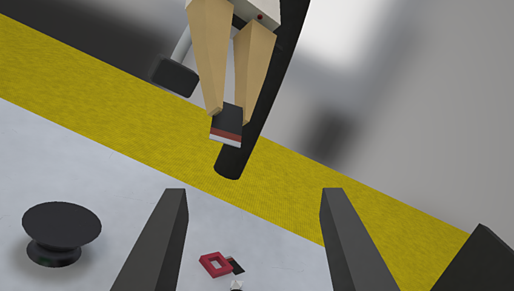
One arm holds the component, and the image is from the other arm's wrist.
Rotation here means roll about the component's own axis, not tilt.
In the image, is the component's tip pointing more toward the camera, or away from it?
toward

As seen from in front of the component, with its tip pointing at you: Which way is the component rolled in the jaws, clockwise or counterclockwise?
counterclockwise

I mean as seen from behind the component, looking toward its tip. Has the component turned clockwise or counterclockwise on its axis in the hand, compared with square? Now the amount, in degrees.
clockwise, 18°
